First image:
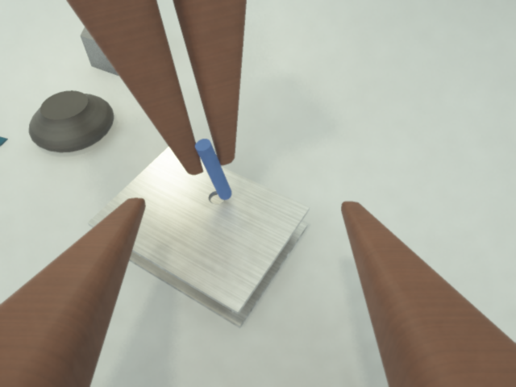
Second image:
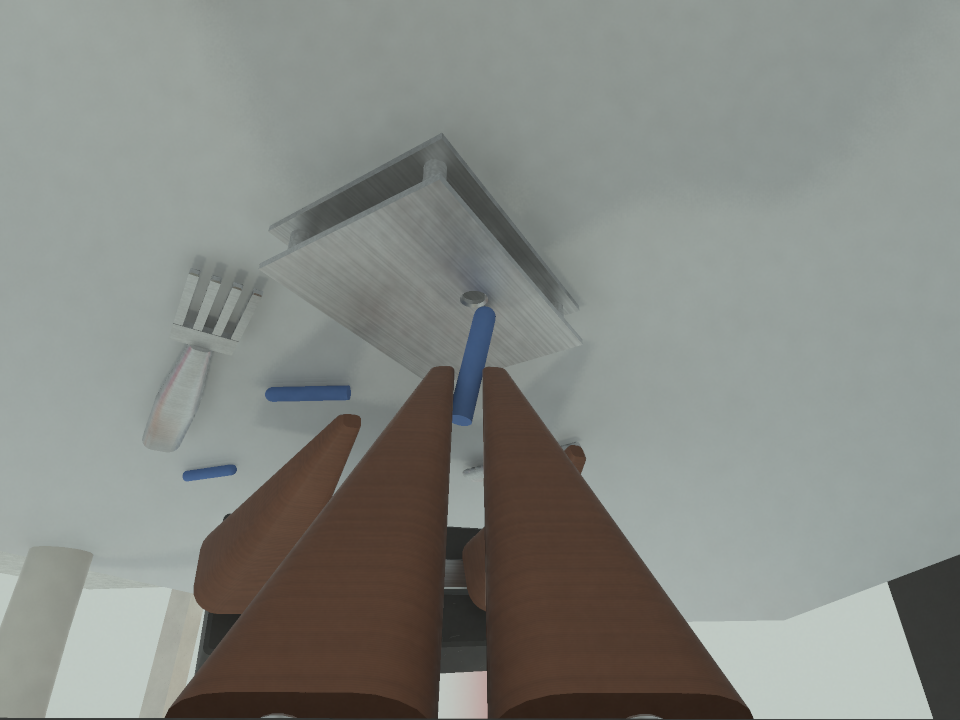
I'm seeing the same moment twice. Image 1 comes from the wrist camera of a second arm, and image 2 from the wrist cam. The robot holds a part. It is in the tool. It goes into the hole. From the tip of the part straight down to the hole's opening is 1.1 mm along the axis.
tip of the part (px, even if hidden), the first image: (226, 196)
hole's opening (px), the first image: (217, 197)
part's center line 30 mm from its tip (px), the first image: (204, 148)
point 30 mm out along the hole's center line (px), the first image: (209, 143)
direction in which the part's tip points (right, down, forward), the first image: [0.20, 0.56, 0.80]
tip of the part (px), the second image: (486, 308)
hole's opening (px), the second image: (473, 299)
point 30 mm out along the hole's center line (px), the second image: (472, 407)
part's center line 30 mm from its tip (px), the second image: (461, 413)
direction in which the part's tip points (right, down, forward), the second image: [0.20, -0.84, 0.50]
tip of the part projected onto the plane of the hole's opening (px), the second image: (486, 305)
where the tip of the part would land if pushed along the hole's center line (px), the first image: (226, 198)
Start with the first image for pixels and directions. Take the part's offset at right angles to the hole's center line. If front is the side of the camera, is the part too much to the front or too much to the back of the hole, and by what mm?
Too much to the front, 1.3 mm.
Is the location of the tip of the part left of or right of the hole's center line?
right
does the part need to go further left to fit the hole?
yes
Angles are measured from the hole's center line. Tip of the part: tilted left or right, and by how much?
Right by 11°
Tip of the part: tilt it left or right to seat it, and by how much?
Left by 11°
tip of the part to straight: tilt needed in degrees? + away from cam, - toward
-3°
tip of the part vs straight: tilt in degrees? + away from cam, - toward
+3°
